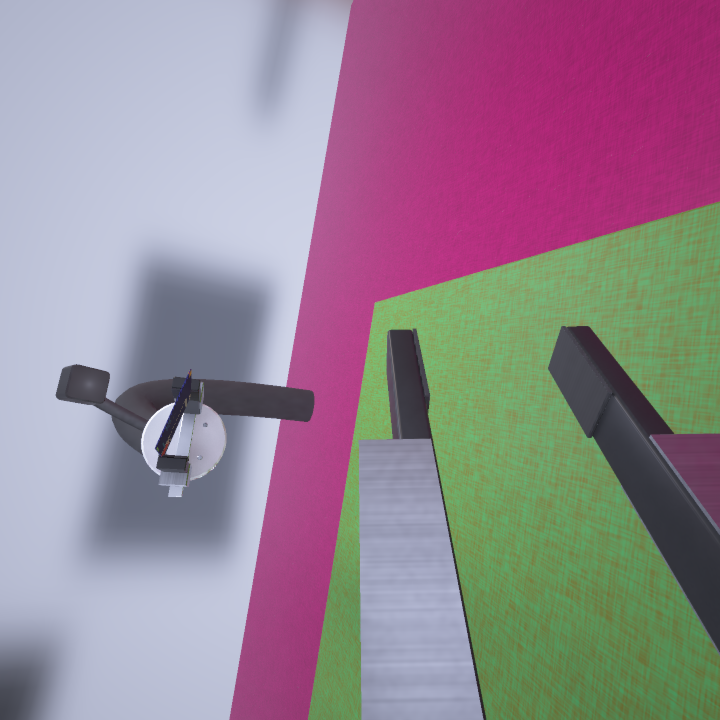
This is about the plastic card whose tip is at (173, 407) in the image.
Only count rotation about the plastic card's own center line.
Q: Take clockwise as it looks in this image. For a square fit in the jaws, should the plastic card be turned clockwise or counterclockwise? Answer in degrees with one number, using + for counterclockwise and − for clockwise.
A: 13
